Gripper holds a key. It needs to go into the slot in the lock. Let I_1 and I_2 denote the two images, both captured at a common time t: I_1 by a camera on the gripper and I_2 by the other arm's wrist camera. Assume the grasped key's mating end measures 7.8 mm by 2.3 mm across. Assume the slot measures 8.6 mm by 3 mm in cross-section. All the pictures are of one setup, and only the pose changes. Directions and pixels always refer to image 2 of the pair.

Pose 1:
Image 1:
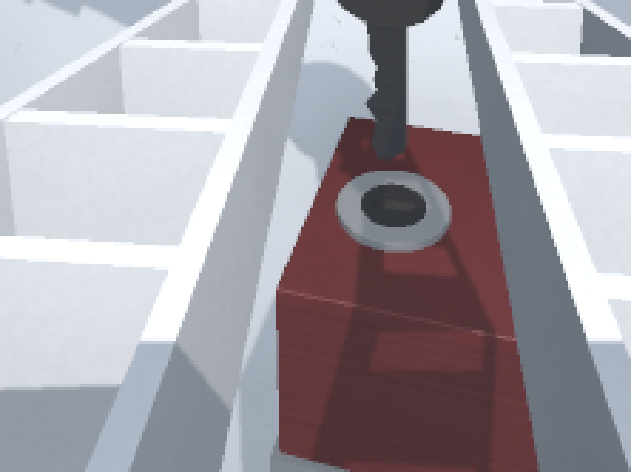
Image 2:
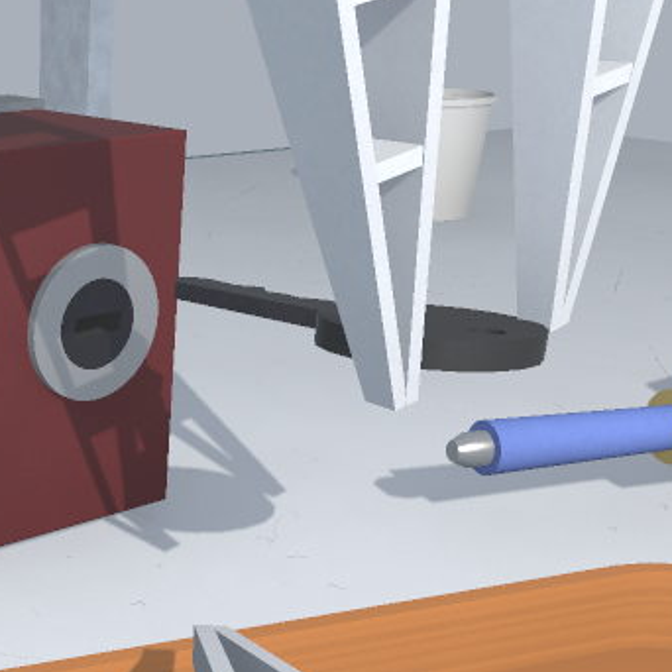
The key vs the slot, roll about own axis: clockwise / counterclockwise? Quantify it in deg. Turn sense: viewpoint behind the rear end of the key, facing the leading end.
clockwise, 5°
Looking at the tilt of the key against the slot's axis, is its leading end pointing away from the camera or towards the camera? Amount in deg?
away, 1°
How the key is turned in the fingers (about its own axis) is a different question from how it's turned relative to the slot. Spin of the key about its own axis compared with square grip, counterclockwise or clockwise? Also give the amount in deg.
clockwise, 15°
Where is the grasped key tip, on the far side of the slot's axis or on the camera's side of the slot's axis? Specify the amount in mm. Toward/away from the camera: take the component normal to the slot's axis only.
camera's side, 3.3 mm

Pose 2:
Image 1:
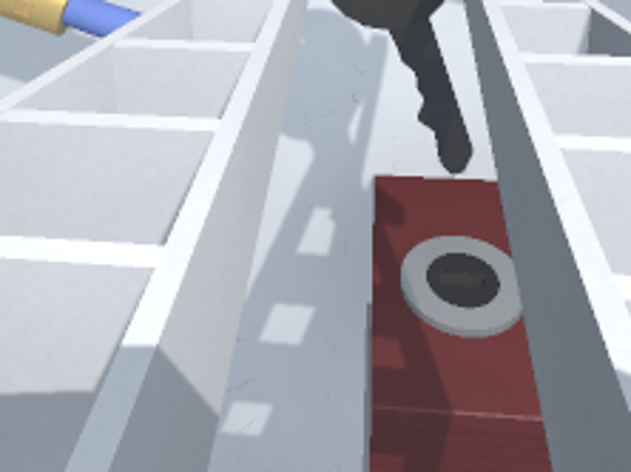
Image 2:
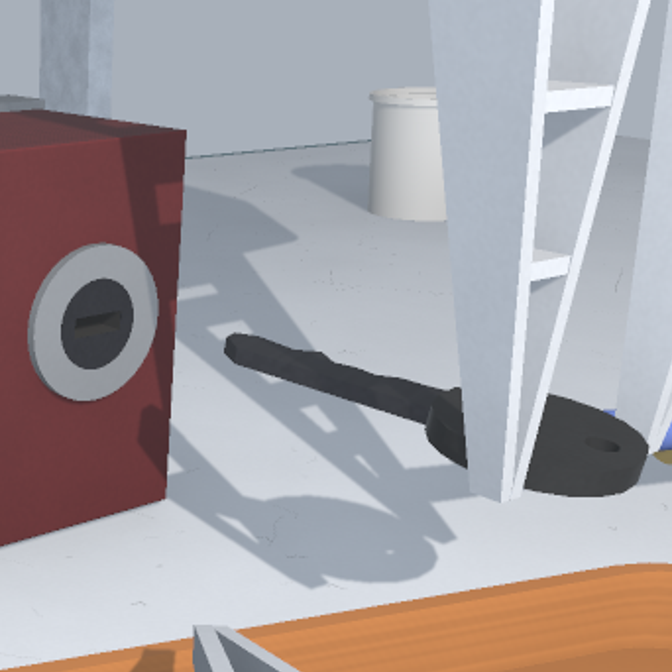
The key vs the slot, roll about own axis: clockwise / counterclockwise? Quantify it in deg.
clockwise, 1°
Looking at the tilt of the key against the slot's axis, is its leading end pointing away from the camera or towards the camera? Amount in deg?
towards, 20°
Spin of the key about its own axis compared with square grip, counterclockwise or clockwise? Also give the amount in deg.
clockwise, 1°
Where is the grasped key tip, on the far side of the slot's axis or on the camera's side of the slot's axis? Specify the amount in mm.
far side, 1.0 mm
